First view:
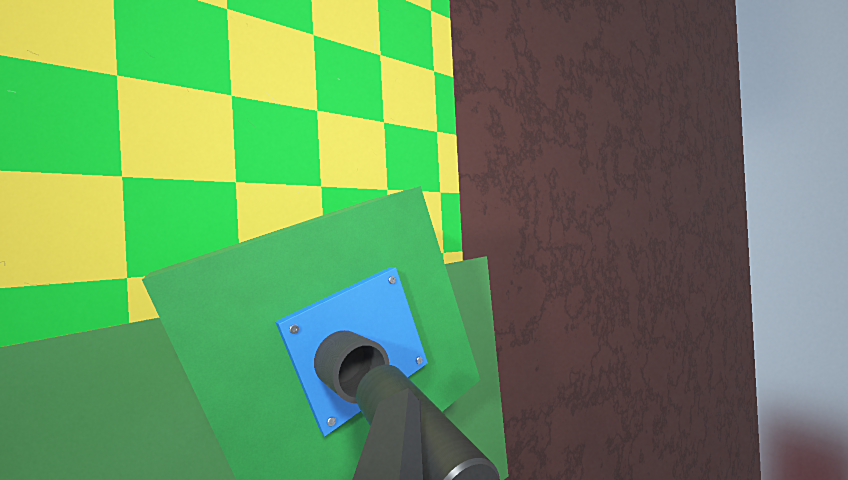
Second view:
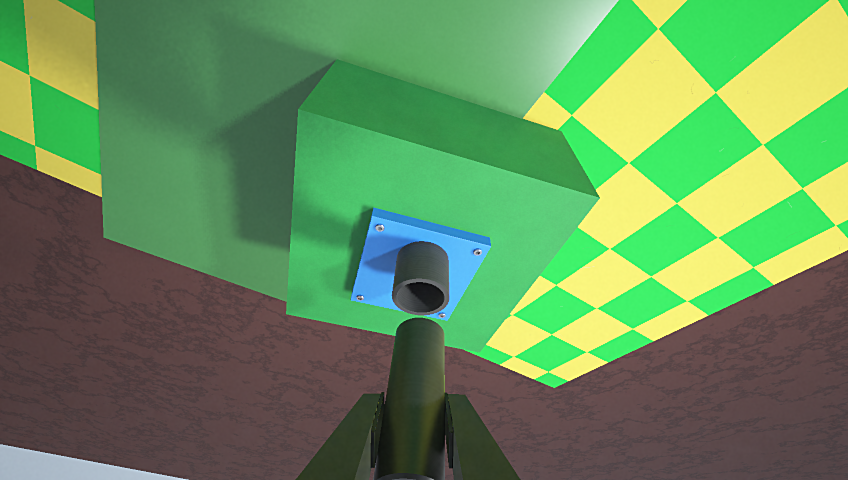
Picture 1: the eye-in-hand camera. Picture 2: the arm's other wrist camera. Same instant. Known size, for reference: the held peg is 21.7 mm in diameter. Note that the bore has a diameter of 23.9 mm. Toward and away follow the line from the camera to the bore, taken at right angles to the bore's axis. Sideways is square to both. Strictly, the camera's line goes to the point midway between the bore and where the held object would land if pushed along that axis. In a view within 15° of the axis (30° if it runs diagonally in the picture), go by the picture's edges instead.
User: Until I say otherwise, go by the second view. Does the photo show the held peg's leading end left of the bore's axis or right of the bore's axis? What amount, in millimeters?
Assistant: 1 mm right

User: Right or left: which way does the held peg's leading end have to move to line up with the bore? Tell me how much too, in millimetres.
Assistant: 1 mm left

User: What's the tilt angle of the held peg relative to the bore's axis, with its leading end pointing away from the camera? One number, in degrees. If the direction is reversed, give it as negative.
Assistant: 10

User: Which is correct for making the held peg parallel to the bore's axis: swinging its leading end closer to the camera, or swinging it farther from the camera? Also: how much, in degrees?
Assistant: 10° closer

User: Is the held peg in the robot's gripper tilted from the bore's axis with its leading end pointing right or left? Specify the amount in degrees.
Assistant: 1° right

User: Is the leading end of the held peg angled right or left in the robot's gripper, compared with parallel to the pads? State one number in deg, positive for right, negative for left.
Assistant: 3

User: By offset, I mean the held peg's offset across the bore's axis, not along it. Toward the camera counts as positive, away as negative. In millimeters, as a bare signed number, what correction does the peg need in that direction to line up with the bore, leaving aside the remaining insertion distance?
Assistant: -3
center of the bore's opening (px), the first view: [362, 371]
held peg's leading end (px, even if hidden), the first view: [380, 389]
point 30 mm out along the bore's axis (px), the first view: [395, 391]
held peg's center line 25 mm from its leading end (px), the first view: [406, 421]
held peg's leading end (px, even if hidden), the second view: [420, 333]
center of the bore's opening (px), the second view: [420, 298]
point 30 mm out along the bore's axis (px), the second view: [417, 352]
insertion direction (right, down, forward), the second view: [0.04, -0.67, 0.74]
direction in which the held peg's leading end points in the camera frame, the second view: [0.05, -0.52, 0.85]
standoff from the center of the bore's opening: 22 mm
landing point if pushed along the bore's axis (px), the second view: [422, 294]
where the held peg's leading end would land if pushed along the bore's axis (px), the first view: [357, 374]

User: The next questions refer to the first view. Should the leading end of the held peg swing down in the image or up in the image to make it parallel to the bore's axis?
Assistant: down
